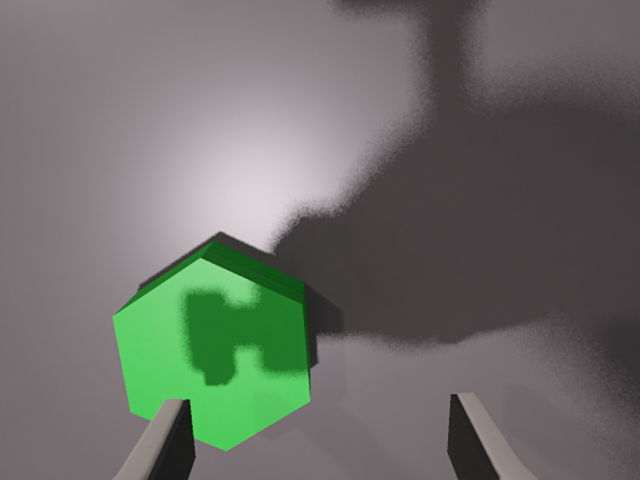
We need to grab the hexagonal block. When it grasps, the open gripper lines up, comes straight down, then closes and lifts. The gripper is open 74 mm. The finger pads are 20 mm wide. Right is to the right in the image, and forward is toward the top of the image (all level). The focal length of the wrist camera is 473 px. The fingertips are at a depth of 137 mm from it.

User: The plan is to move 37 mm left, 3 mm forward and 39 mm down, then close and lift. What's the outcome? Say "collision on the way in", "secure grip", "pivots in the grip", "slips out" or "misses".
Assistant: secure grip
